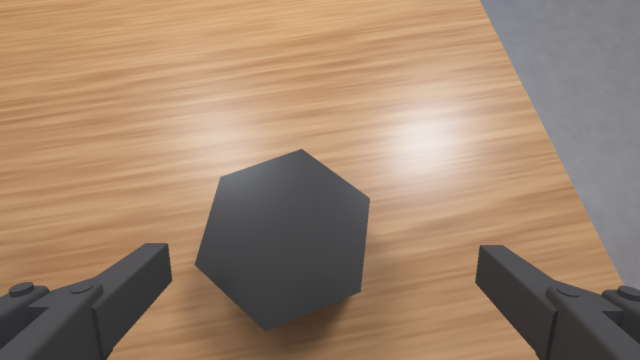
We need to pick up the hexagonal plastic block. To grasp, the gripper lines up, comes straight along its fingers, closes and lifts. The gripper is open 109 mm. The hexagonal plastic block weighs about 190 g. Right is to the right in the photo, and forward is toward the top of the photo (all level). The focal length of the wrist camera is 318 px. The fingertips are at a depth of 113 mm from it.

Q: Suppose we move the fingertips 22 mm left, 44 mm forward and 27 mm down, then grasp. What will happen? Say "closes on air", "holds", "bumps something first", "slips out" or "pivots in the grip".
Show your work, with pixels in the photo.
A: Open fingertips: (166, 177) and (390, 178)
Their height above the table: 49 mm
Way in: clear.
Between the pads: nothing. They close 5 mm short of it.
Answer: closes on air

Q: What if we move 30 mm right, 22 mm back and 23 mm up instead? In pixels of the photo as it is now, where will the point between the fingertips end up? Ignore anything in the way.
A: (438, 337)

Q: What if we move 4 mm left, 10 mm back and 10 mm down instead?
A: (312, 295)

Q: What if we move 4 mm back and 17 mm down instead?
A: (323, 280)

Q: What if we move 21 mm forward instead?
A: (322, 208)

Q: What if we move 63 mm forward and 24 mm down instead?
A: (322, 140)

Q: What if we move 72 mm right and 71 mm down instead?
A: (452, 279)

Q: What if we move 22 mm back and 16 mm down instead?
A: (323, 329)
